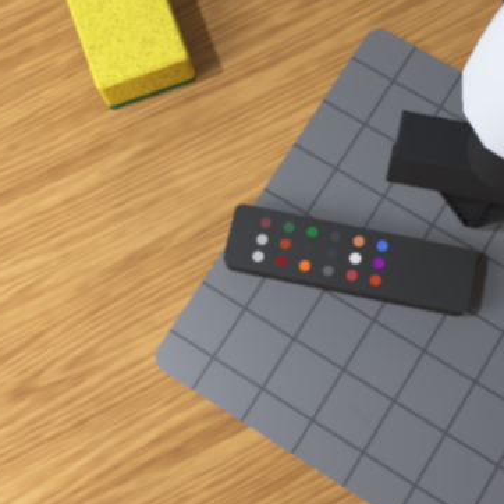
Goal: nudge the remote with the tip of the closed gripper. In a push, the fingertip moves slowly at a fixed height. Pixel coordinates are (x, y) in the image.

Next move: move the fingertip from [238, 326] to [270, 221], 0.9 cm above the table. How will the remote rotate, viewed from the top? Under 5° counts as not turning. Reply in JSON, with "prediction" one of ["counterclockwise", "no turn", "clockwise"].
{"prediction": "clockwise"}
